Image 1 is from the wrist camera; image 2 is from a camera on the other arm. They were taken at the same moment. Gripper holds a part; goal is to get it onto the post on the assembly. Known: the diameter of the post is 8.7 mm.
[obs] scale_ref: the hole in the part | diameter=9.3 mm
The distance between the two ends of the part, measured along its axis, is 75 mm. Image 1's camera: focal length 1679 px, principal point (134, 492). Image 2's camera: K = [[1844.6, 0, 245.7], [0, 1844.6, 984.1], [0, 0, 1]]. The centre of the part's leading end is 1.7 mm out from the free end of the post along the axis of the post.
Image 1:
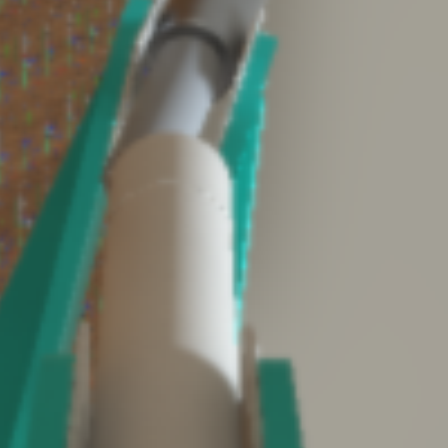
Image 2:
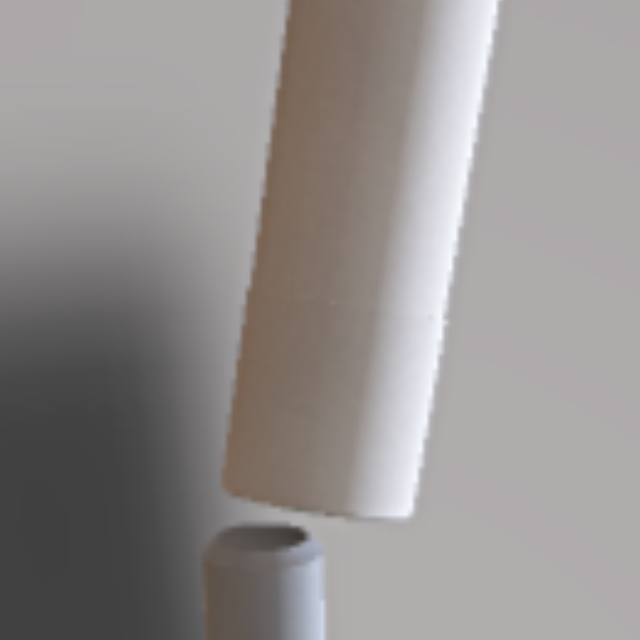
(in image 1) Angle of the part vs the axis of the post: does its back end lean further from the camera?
No
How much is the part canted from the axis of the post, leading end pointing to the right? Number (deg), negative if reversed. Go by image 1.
-9
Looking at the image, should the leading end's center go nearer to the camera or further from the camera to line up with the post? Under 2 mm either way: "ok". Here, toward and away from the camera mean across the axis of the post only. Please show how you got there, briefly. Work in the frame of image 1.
Image 1: leading end at (169, 187), post at (136, 187)
Image 2: leading end at (315, 502), post at (261, 537)
Let g be the gap along the axis, d the offset away from image 1's camera, and s the offset to the right in image 1
s ≈ 3.6 mm
In image 1 it looks -1.5 mm out along the axis: 0.55 g + 0.83 d - 0.01 s = -1.5
In image 2 it looks 2.3 mm out along the axis: 0.96 g - 0.29 d - 0.04 s = 2.3
Solving: g = 1.7 mm, d = -2.9 mm
Answer: Further
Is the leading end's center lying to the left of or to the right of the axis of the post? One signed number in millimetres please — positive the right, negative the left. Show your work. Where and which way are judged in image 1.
Leading end at (169, 187), post at (136, 187)
Gap along the axis ≈ 1.7 mm
Pushed straight on, it lands at (172, 180)
Its miss has a component of 31.1 px to the right
Scale that way ≈ 8.69 px/mm
Offset = 31.1 / 8.69 = 3.6 mm
Answer: +3.6
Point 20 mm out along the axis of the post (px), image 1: (93, 283)
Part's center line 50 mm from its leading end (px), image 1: (165, 425)
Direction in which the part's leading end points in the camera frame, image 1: [0.03, -0.57, 0.82]
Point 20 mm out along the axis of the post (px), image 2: (254, 235)
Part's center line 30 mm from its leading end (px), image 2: (387, 37)
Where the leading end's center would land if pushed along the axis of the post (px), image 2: (315, 525)
